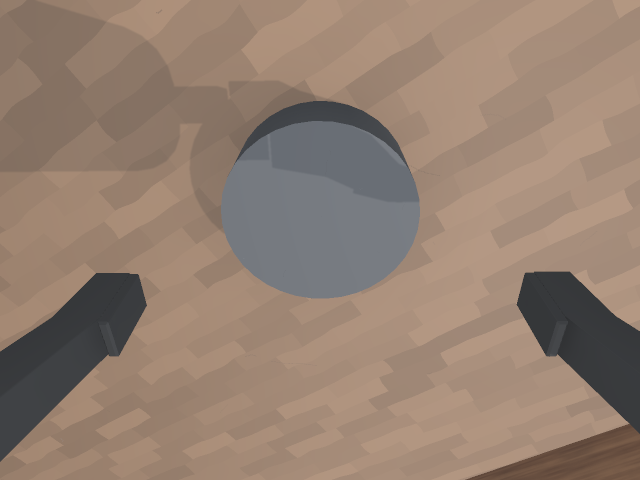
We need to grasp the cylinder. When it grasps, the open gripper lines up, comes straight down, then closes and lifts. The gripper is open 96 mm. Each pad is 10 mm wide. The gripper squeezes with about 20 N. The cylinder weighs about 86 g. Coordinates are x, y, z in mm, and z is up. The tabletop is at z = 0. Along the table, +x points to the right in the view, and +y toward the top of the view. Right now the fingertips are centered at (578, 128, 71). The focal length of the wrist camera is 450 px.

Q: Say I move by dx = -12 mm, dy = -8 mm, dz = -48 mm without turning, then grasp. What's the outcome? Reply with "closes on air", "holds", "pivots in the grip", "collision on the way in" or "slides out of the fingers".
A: holds

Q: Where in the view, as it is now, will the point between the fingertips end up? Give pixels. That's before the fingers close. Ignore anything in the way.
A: (294, 226)

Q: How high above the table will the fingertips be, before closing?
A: 23 mm
